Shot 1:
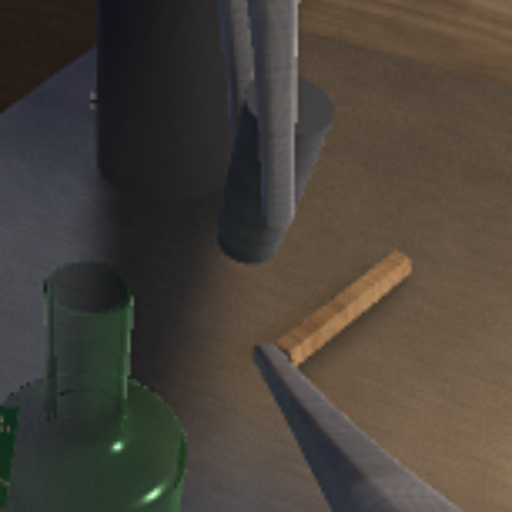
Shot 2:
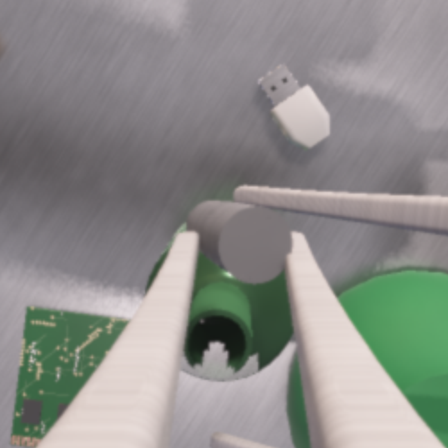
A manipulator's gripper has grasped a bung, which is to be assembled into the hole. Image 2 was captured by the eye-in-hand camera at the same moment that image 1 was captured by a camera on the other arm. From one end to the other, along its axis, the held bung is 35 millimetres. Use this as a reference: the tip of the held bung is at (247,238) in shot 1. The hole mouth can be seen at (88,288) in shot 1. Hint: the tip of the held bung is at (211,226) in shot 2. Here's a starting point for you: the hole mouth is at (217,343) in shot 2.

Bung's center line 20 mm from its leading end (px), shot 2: (234,236)
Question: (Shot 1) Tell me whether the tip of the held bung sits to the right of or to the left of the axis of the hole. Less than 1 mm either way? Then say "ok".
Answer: Right
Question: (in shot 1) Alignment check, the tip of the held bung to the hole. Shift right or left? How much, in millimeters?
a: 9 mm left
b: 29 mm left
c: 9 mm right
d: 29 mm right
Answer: b
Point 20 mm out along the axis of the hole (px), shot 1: (91,201)
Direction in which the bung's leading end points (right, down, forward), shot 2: [-0.27, -0.04, 0.96]
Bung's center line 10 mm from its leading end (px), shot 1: (258,204)
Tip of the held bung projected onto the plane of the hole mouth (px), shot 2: (213,222)
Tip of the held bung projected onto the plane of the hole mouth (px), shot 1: (240,280)
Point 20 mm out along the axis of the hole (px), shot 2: (214,366)
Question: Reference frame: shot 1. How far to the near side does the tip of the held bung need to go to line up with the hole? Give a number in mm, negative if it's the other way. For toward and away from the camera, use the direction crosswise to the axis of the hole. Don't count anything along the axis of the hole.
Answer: 7
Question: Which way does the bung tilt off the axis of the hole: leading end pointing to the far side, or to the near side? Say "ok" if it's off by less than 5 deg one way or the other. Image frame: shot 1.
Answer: Far side
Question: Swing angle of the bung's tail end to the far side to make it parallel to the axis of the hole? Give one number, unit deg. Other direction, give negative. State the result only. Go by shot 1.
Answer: 15
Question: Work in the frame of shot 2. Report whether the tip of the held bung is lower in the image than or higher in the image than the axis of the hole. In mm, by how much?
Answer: Higher, 30 mm
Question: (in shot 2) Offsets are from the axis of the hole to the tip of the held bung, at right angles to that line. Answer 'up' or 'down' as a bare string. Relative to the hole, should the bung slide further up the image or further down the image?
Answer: down
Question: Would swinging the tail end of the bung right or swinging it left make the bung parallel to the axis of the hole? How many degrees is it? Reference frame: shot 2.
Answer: Left, 16 deg
